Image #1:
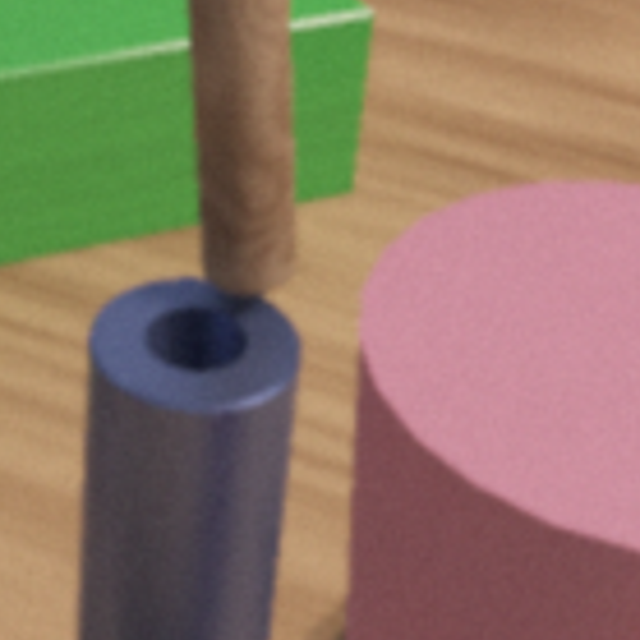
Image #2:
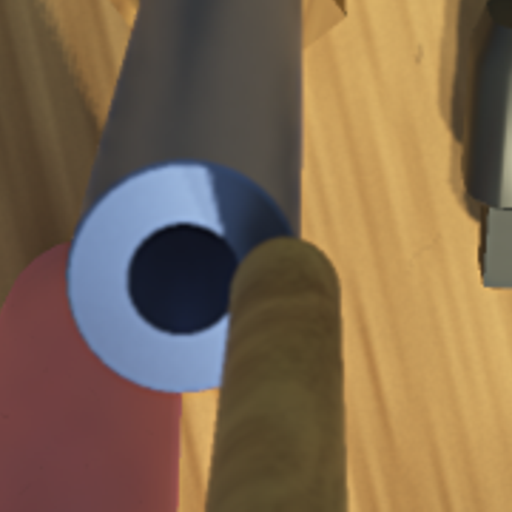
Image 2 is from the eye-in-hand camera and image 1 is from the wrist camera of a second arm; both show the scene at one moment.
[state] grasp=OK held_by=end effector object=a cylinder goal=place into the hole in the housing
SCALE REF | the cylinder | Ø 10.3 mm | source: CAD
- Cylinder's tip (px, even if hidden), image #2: (286, 289)
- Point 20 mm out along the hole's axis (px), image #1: (208, 179)
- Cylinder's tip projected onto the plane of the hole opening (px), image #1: (248, 295)
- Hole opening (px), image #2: (183, 279)
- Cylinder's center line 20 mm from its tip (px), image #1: (242, 111)
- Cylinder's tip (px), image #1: (249, 276)
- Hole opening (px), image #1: (195, 338)
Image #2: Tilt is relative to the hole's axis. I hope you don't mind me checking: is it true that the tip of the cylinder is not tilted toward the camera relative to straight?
Yes
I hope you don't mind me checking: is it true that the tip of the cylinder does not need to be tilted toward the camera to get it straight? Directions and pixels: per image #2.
No
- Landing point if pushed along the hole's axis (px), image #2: (286, 272)
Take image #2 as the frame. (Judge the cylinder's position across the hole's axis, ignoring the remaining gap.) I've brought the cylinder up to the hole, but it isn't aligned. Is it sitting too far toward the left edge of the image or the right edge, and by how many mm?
The right edge, 10 mm
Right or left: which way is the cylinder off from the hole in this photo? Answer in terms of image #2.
It's off to the right.
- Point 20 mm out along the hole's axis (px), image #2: (160, 438)
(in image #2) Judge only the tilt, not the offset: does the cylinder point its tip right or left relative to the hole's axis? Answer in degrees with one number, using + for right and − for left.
1
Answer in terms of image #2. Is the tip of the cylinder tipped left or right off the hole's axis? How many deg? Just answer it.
1° right
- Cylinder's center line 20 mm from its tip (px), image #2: (280, 418)
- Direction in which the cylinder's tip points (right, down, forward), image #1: [0.06, 0.89, 0.45]
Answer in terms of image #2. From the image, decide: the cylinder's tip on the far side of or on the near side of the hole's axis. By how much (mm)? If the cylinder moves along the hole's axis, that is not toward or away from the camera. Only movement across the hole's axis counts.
1 mm to the near side
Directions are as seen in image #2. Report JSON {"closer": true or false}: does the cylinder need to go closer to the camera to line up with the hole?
{"closer": false}
